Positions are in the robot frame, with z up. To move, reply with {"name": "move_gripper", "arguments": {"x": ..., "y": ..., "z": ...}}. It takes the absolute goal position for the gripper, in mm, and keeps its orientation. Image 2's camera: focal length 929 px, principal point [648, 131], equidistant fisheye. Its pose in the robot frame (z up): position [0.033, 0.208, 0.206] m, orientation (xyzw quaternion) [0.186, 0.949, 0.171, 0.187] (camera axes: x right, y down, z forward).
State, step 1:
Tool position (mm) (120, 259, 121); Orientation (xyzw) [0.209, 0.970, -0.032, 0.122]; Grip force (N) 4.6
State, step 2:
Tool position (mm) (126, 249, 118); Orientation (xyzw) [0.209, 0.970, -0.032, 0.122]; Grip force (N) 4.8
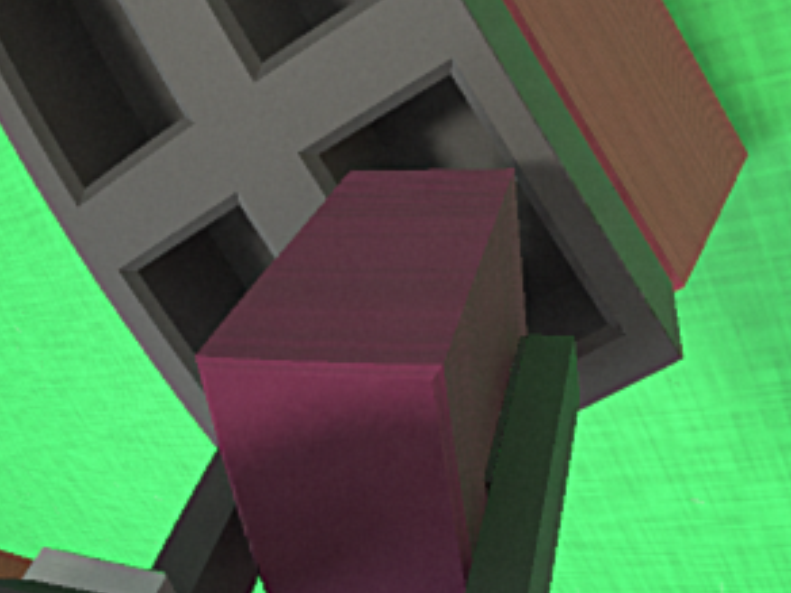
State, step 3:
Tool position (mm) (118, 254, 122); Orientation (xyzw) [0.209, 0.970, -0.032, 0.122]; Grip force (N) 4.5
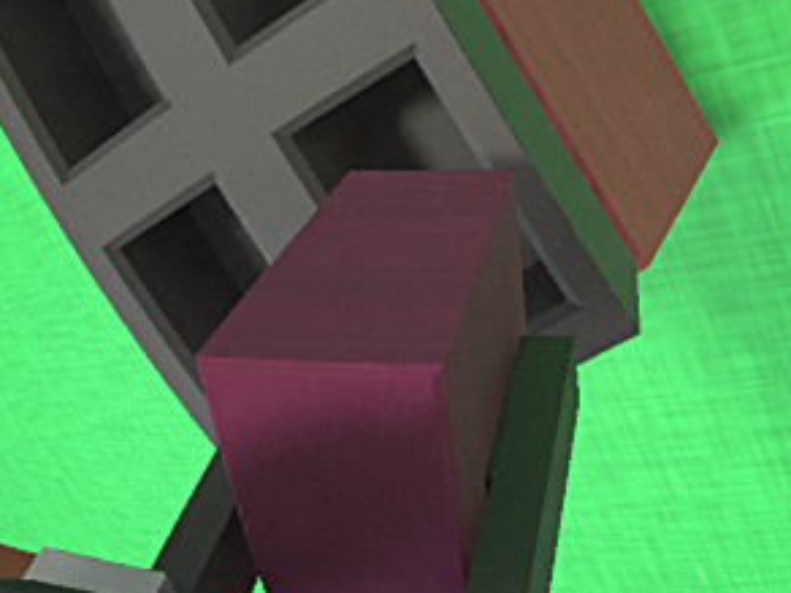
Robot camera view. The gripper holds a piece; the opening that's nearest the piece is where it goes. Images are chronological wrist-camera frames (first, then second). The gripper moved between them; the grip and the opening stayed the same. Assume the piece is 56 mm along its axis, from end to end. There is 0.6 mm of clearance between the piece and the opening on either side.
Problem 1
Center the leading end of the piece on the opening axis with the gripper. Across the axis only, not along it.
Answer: {"name": "move_gripper", "arguments": {"x": 119, "y": 243, "z": 122}}
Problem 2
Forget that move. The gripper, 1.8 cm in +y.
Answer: {"name": "move_gripper", "arguments": {"x": 118, "y": 272, "z": 122}}
